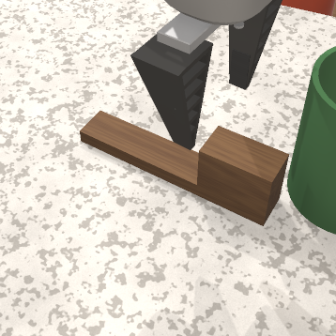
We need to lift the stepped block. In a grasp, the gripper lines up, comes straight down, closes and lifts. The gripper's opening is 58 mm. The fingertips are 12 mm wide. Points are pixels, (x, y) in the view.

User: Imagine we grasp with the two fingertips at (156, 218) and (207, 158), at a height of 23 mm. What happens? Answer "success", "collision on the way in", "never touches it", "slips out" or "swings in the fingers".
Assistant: collision on the way in
